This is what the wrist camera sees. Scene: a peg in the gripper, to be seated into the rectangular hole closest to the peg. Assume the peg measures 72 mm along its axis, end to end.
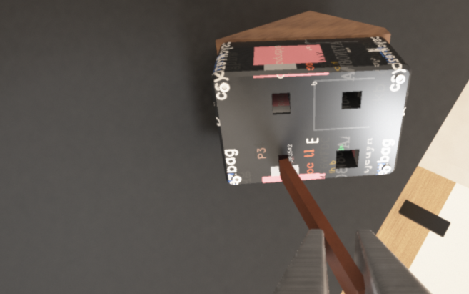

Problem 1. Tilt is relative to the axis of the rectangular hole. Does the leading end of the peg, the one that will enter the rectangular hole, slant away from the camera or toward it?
away

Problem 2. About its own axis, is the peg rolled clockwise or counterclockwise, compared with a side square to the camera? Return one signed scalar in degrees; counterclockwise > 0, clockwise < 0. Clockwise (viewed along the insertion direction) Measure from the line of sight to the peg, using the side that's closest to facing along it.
-22

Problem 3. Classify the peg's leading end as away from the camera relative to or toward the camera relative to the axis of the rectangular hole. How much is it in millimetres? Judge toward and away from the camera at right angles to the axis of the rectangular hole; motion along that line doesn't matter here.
0.6 mm toward

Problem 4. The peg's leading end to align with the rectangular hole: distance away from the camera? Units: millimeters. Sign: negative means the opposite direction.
+0.6

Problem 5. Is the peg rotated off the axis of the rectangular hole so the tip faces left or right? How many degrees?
16° left
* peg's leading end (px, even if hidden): [283, 167]
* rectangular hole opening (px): [283, 163]
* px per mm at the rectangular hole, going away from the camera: 1.7
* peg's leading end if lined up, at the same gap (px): [284, 168]
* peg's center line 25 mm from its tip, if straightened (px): [286, 208]
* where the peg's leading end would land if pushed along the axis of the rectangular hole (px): [283, 162]
